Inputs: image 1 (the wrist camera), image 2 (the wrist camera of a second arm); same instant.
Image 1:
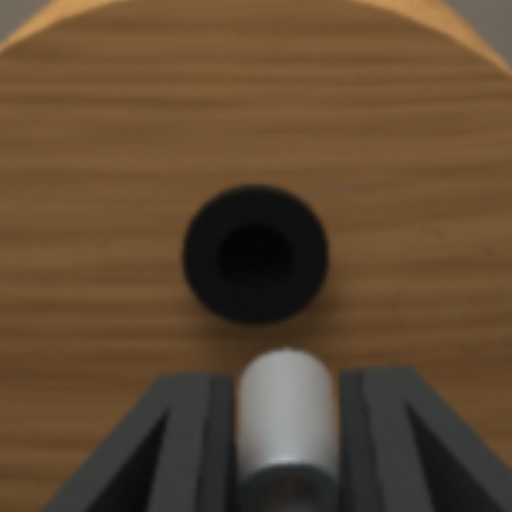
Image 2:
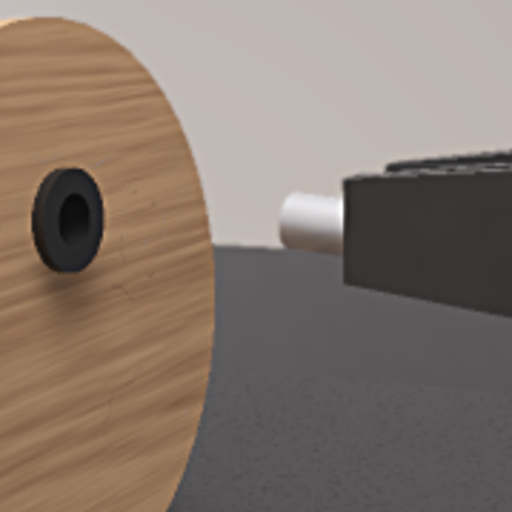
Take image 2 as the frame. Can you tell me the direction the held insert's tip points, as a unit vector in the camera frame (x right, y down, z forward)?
[-0.81, -0.21, 0.54]

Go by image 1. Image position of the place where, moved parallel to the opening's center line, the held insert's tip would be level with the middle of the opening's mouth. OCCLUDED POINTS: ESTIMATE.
(282, 254)

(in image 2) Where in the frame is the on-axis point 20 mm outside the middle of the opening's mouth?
(201, 224)

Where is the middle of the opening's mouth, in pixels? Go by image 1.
(255, 259)

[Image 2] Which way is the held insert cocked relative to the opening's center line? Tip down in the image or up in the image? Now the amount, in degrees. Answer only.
up, 6°

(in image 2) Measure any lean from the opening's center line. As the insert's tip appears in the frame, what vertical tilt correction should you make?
Tip tilted down

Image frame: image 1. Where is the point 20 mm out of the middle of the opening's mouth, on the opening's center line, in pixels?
(252, 338)

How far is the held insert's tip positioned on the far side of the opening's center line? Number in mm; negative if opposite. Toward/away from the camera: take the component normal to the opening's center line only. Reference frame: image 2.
3

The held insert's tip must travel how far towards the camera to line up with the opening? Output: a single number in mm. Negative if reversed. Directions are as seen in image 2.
3

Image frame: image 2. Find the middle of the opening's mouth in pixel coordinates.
(74, 220)

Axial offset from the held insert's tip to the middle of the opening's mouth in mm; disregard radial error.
31 mm

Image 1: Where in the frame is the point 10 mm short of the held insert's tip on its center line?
(288, 463)

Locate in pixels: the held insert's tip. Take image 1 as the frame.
(285, 389)

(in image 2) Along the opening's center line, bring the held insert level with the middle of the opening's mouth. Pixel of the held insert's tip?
(85, 214)

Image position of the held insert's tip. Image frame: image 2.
(291, 220)

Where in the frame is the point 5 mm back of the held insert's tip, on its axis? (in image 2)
(328, 225)

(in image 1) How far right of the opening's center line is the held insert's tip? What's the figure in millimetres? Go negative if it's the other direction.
3

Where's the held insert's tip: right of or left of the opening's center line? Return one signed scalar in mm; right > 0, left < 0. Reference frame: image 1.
3

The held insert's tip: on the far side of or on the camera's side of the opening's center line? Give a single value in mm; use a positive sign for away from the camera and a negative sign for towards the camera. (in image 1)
-1
